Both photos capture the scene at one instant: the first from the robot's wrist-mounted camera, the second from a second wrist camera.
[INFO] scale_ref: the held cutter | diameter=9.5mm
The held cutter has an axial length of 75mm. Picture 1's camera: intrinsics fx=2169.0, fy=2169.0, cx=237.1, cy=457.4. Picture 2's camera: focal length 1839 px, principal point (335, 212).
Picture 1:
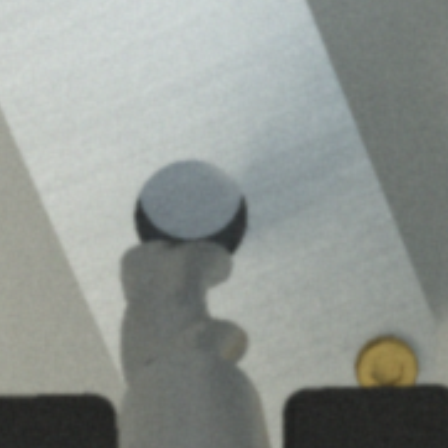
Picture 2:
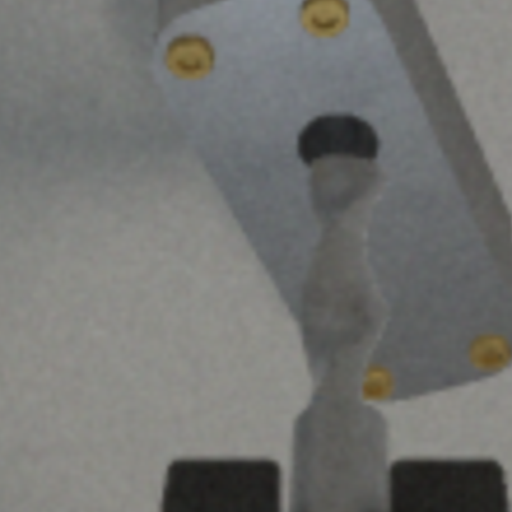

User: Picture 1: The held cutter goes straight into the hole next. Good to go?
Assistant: Not yet. Tilt the held cutter's back end 4 deg up in the image, pivoting on its leading end. Move the held cutter 1.3 mm right and 2.9 mm up in the image. Then push it straight in.
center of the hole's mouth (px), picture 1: (191, 216)
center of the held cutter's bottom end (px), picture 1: (176, 265)
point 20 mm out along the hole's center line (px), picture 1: (191, 255)
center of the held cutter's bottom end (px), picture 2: (349, 170)
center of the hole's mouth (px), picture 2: (337, 145)
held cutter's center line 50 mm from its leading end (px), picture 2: (339, 489)
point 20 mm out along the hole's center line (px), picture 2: (338, 260)
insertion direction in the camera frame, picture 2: [0.00, -0.67, 0.74]
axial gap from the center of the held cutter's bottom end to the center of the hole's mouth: 8.0 mm
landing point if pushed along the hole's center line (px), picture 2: (349, 126)
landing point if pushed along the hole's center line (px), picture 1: (176, 250)
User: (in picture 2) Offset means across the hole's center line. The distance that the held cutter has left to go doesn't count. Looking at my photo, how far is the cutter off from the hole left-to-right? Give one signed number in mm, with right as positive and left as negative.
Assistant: +1.4 mm
